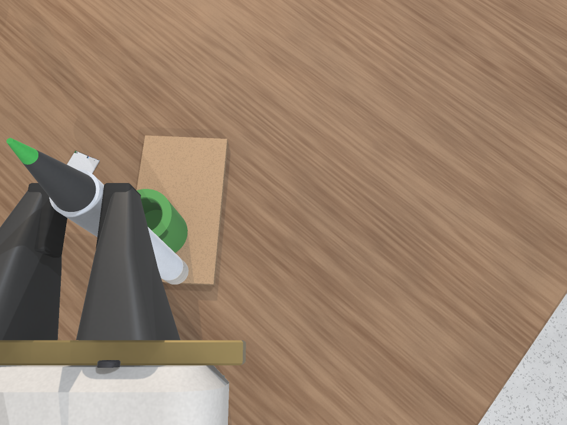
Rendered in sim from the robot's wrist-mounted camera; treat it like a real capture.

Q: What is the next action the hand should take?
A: Shift the held marker 23 mm left and 34 mm up in the image. Then guide it straight in.

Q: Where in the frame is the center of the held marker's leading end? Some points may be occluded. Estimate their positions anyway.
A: (176, 272)

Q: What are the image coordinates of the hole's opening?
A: (143, 215)

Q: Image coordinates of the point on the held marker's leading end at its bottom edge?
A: (175, 283)

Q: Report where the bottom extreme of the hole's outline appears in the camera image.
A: (141, 232)

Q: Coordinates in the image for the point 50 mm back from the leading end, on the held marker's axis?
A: (147, 249)

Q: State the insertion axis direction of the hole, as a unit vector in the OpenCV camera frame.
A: [0.00, 0.29, 0.96]

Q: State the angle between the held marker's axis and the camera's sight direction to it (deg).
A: 18 degrees

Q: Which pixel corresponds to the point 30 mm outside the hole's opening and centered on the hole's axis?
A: (125, 198)

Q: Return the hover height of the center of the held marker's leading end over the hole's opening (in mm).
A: 8 mm

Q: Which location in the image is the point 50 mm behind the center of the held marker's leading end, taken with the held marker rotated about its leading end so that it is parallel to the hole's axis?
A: (147, 253)

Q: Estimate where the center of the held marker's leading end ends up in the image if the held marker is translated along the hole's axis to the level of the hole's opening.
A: (179, 274)
